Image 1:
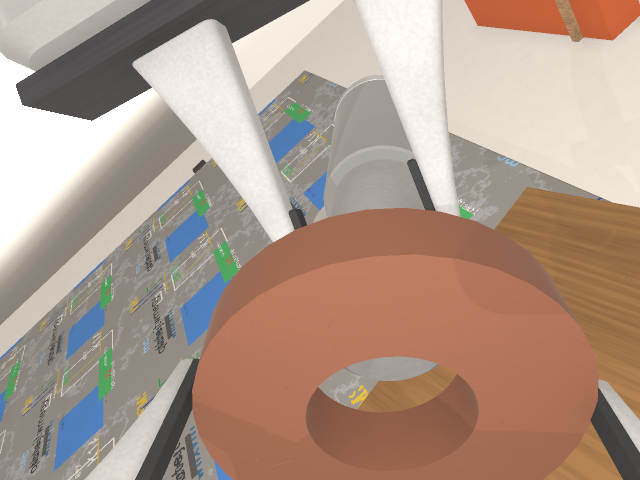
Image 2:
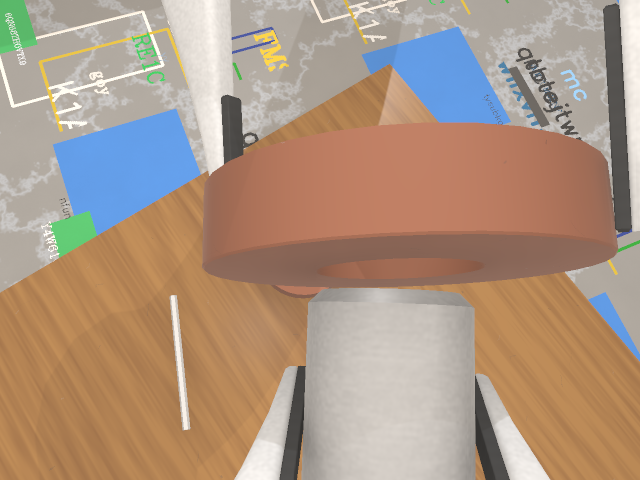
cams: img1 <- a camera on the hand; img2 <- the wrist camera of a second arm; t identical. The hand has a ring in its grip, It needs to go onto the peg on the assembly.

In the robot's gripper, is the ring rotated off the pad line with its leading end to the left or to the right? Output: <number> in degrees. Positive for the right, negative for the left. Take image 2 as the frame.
3

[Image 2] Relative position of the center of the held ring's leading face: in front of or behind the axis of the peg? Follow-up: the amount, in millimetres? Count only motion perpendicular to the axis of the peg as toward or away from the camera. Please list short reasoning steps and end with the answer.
Image 2: leading end at (398, 270), peg at (389, 292)
Image 1: leading end at (384, 361), peg at (388, 338)
Let g be the gap along the axis, d the offset away from image 2's camera, and s the offset to the right in image 2
s ≈ 1.4 mm
In image 2 it looks 3.6 mm out along the axis: 1.0 g - 0.05 d = 3.6
In image 1 it looks 3.8 mm out along the axis: 0.68 g + 0.7 d + 0.21 s = 3.8
Solving: g = 3.7 mm, d = 1.4 mm
So: 1.4 mm behind

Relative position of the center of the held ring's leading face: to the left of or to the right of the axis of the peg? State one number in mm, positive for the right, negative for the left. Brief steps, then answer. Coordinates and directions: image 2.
Leading end at (398, 270), peg at (389, 292)
Gap along the axis ≈ 3.7 mm
Pushed straight on, it lands at (398, 293)
Its miss has a component of 8.8 px to the right
Scale that way ≈ 6.45 px/mm
Offset = 8.8 / 6.45 = 1.4 mm
So: 1.4

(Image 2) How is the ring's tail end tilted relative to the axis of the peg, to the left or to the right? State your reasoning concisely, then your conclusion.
Leading end at (398, 270)
10 mm back along its center line: (396, 208)
If it were straight, that would be at (399, 208)
The difference has a component of 3.6 px to the left
At about 6.24 px/mm, that's 3.6 / 6.24 = 0.6 mm
Its tail end leans asin(0.6 / 10) = 3° that way, so its leading end points to the right
So: left

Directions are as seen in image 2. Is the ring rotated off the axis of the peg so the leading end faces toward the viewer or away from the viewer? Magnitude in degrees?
1° toward

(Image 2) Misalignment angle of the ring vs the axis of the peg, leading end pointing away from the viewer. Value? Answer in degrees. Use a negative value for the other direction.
-1

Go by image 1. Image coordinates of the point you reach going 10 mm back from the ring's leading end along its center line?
(390, 407)

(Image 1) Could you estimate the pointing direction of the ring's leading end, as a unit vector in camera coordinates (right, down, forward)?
[0.01, -0.54, 0.84]

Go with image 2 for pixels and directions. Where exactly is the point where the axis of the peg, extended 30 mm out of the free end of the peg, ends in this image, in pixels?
(392, 108)

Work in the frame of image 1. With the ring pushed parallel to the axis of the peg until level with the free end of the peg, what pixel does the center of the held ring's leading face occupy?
(383, 346)
